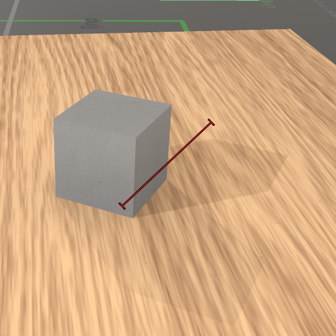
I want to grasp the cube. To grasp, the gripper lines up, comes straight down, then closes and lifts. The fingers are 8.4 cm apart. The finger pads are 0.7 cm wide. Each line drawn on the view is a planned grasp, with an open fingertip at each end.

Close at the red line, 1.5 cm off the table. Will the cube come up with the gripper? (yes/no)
no
